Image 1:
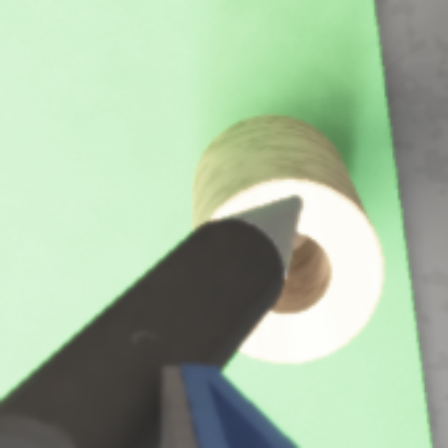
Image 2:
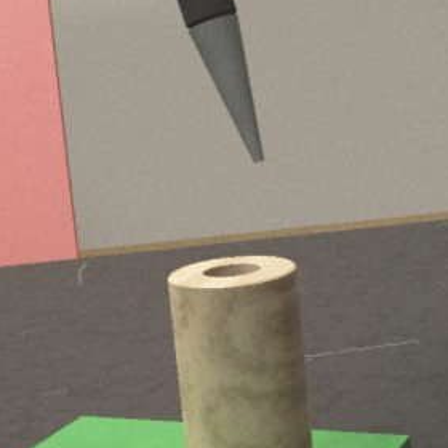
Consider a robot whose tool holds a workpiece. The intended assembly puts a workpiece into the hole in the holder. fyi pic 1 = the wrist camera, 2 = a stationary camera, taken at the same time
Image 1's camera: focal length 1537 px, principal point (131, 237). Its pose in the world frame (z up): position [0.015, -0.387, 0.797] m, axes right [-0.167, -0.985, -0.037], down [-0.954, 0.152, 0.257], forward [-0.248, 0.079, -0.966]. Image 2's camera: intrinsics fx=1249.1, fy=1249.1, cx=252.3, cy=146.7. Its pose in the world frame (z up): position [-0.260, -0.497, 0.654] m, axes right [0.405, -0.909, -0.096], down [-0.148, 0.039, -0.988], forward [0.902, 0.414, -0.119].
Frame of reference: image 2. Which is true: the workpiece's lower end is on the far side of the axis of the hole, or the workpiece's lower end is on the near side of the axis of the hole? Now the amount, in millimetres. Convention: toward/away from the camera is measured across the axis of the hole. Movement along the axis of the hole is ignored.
far side, 12.1 mm
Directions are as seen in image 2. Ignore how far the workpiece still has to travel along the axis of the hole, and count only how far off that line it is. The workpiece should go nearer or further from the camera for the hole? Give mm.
Nearer, 12.1 mm.
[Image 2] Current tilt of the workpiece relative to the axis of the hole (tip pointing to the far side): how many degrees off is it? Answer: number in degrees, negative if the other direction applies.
-9
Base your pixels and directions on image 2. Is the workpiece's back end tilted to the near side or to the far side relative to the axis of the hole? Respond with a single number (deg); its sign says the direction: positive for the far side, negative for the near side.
9
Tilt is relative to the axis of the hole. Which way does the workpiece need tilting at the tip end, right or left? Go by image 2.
Left
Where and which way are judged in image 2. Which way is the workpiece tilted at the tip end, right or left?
Right
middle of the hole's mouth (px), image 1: (288, 273)
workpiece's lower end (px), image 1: (295, 202)
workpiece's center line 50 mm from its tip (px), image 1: (176, 328)
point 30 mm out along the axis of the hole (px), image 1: (304, 347)
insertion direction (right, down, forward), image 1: [0.04, -0.26, 0.97]
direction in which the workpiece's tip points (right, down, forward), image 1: [0.31, -0.24, 0.92]
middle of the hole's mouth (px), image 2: (231, 270)
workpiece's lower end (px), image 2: (259, 161)
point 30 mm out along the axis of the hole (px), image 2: (216, 119)
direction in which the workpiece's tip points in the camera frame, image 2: [0.32, 0.95, -0.04]
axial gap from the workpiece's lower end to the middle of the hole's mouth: 19.3 mm
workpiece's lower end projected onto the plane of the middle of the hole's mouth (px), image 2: (268, 253)
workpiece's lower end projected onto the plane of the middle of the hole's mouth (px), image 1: (285, 167)
